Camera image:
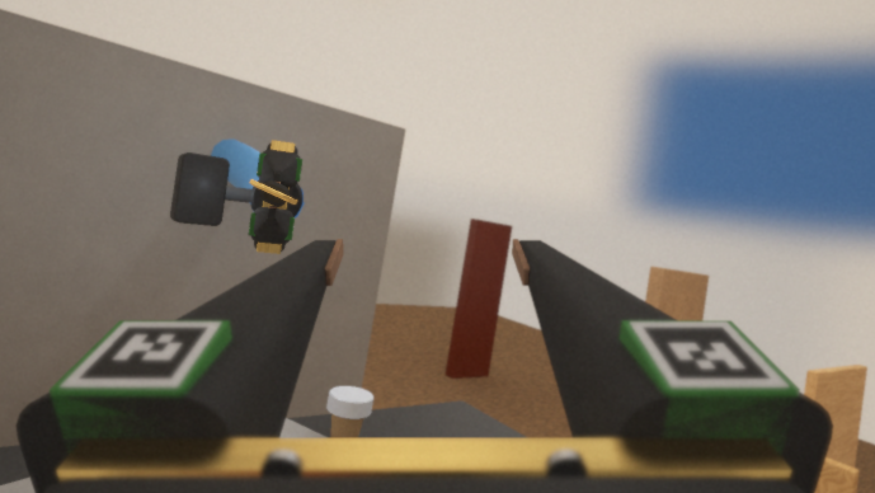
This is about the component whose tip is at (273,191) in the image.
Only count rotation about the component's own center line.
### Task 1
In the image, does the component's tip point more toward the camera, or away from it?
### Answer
Toward

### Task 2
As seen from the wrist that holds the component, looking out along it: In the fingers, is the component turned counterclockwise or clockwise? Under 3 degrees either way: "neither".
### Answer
Counterclockwise

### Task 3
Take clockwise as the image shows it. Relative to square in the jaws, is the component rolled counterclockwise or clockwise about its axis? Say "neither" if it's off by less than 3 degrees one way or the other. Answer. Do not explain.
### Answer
Clockwise

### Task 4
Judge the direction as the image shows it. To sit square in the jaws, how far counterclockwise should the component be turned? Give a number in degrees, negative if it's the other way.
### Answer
18
